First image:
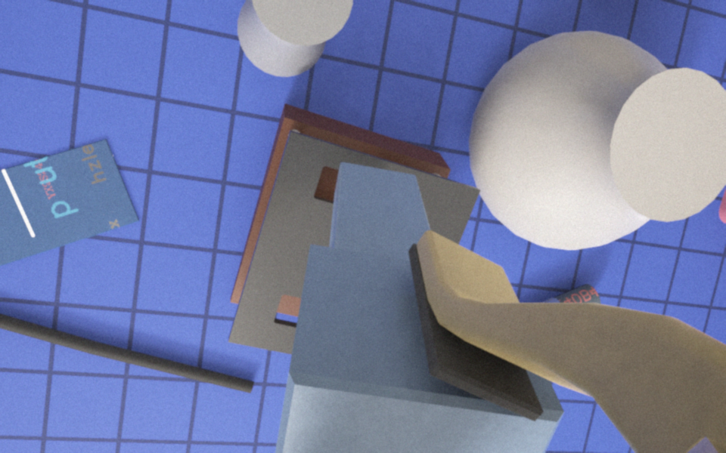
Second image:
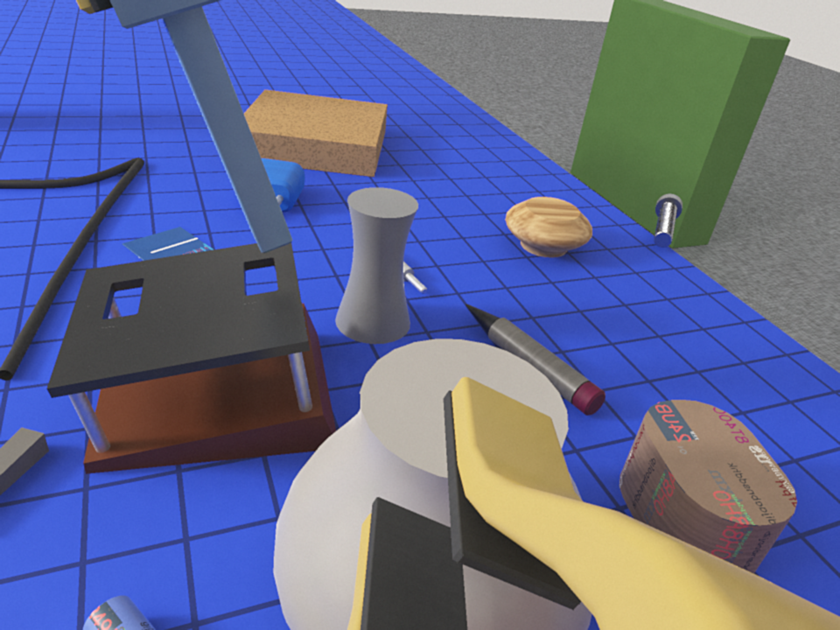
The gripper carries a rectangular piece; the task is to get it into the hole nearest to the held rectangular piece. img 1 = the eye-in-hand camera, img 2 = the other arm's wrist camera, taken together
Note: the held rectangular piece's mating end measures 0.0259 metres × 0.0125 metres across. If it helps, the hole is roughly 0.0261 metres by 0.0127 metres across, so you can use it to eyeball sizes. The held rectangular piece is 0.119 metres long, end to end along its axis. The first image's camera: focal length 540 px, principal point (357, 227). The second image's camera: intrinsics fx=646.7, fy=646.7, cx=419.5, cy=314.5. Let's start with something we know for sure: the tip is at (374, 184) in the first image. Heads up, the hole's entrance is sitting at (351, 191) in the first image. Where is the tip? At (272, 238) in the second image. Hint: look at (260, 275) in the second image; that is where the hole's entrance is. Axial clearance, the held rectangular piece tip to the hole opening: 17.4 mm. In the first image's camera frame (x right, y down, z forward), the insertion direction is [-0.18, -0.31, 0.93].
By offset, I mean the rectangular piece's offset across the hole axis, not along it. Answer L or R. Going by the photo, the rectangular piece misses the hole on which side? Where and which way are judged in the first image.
R
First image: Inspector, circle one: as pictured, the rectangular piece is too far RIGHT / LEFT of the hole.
Right
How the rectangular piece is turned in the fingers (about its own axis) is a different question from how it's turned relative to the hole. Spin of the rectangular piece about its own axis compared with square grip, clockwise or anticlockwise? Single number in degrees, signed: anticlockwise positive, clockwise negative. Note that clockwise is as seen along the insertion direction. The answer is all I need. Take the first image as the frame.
18
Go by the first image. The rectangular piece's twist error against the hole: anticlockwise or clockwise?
The twist error is anticlockwise.
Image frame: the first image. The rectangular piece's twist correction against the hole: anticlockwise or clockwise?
The twist correction is clockwise.
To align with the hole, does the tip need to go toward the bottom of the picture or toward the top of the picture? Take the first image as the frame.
down
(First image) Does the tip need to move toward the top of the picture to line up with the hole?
no
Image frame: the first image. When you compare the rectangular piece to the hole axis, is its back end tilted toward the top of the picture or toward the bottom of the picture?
down
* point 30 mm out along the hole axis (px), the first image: (367, 215)
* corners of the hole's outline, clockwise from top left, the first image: (323, 165), (389, 185), (378, 216), (313, 198)
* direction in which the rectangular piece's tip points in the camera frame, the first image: [0.00, -0.44, 0.90]
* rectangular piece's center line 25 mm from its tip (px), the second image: (248, 178)
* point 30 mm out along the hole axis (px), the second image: (244, 208)
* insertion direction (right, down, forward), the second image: [0.04, 0.80, 0.59]
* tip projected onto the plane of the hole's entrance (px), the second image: (280, 275)
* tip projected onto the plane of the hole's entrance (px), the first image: (365, 173)
